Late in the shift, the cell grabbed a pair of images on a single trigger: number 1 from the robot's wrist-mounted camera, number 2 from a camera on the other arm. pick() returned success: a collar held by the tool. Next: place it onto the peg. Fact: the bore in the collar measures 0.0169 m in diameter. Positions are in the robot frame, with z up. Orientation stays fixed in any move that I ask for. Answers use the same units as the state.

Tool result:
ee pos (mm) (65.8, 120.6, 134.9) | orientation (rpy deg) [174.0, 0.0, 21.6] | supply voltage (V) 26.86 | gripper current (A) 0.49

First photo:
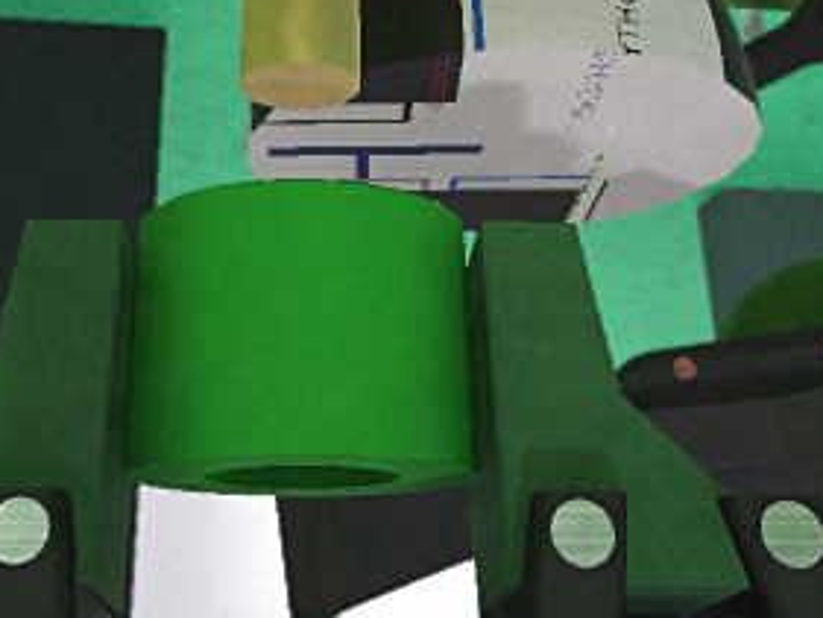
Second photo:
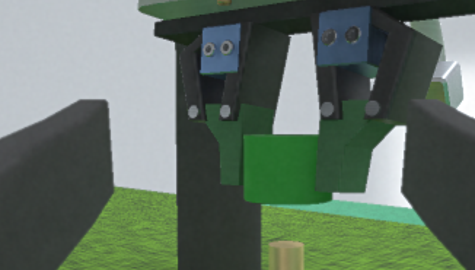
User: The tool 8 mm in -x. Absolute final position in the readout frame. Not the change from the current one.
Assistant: (57.8, 120.6, 134.9)
